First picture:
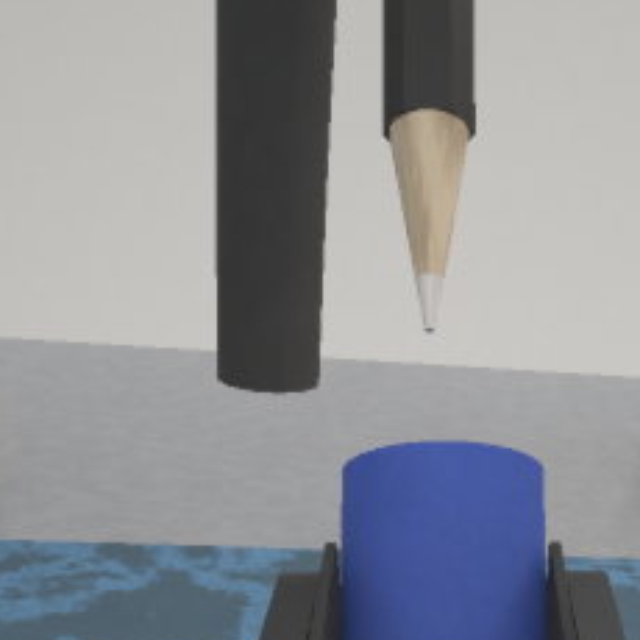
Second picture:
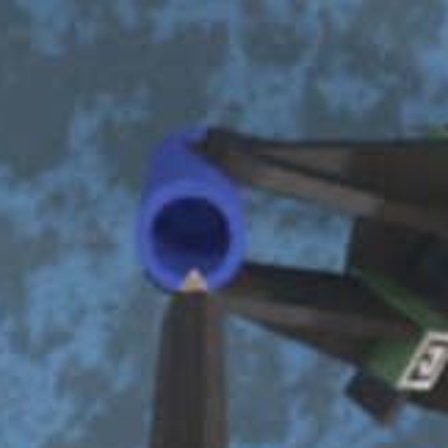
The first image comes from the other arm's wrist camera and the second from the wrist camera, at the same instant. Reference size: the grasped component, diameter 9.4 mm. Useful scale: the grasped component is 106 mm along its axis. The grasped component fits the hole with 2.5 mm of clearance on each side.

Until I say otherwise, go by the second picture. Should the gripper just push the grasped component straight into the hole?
Yes. It's lined up and straight, so slide it straight in.
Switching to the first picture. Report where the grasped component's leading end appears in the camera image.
[429, 330]
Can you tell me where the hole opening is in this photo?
[443, 474]
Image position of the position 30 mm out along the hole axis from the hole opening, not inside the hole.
[441, 188]
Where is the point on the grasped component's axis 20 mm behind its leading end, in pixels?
[428, 142]
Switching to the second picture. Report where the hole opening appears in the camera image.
[190, 238]
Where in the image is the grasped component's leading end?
[194, 273]
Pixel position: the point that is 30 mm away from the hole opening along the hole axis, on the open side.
[187, 294]
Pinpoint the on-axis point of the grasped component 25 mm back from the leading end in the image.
[192, 326]
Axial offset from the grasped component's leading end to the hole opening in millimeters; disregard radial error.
14.1 mm
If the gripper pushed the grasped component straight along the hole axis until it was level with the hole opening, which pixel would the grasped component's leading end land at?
[195, 248]
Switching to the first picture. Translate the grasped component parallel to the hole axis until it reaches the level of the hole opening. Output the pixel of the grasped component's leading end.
[430, 469]
